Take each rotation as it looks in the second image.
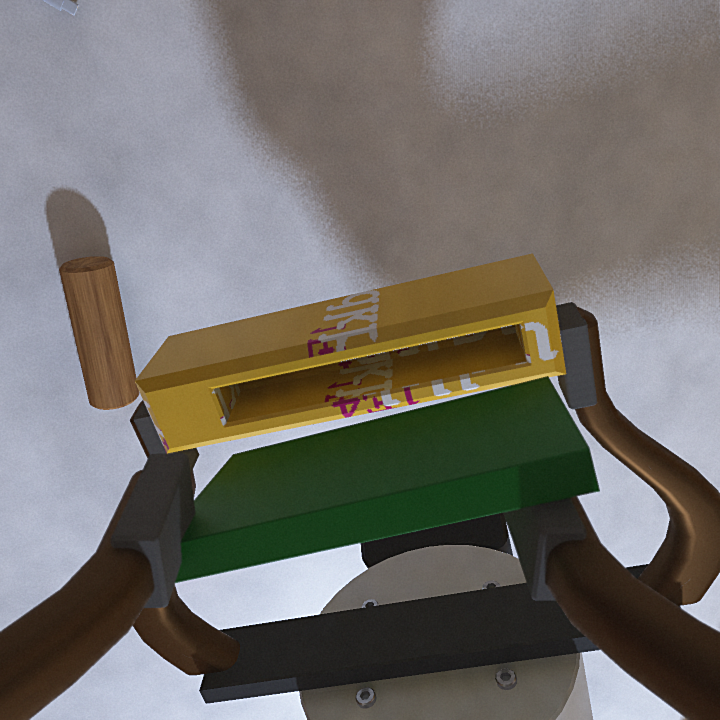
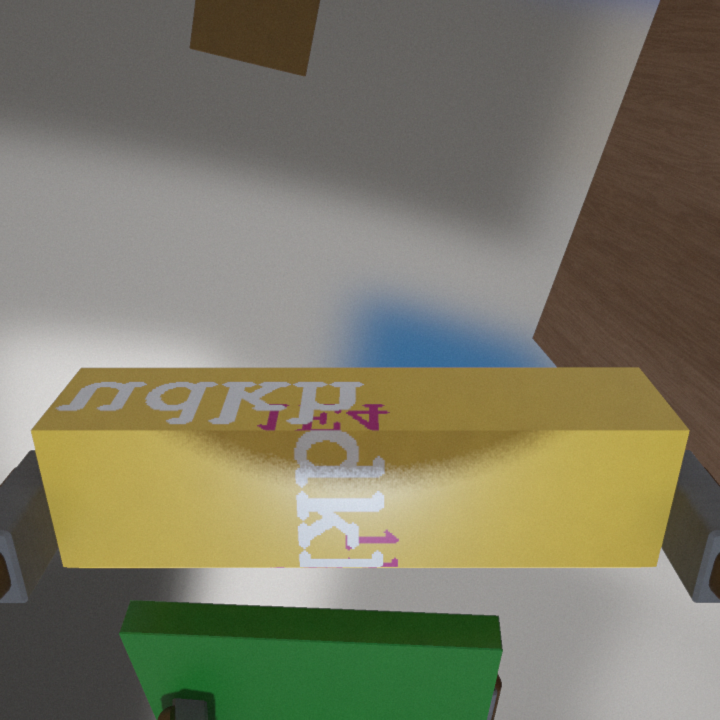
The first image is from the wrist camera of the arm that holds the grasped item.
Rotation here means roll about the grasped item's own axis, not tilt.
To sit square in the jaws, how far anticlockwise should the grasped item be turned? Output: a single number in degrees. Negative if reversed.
+16
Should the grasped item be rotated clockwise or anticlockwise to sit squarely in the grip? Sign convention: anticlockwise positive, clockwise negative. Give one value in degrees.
+16
